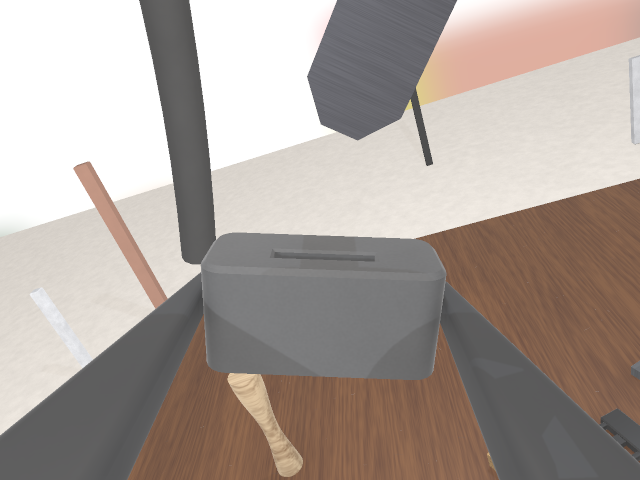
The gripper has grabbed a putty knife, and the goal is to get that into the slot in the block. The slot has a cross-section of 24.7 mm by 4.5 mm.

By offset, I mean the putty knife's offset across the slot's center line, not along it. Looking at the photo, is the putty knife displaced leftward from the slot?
No

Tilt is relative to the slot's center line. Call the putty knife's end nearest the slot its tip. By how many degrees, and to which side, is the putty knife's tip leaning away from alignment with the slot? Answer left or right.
21 degrees, left

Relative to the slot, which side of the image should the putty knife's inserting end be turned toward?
Right

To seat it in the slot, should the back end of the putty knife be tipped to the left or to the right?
left
